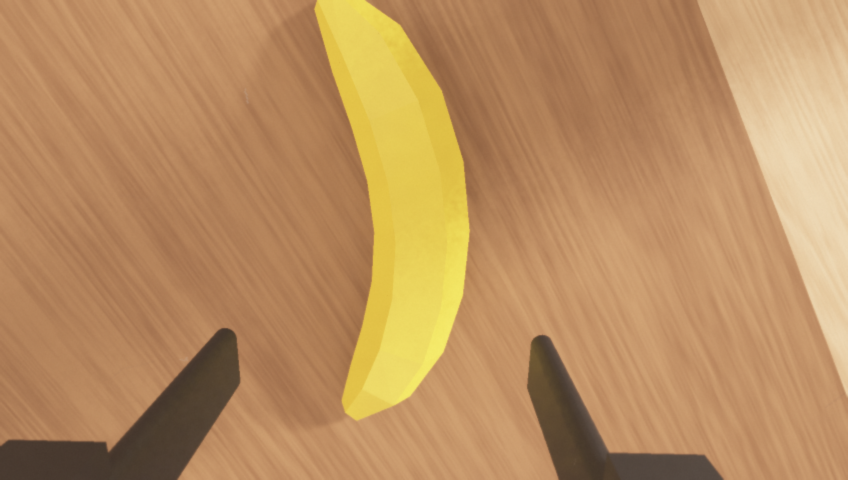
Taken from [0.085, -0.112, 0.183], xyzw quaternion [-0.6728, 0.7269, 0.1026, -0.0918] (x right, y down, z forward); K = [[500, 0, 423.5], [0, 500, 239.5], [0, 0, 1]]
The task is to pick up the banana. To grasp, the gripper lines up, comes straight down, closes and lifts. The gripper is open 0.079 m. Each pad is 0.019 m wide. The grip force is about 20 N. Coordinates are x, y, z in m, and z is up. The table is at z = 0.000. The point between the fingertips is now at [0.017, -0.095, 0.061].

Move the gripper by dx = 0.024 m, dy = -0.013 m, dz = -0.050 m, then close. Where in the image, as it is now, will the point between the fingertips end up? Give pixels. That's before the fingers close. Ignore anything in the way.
[426, 228]

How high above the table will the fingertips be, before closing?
0.011 m

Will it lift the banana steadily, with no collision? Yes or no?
Yes
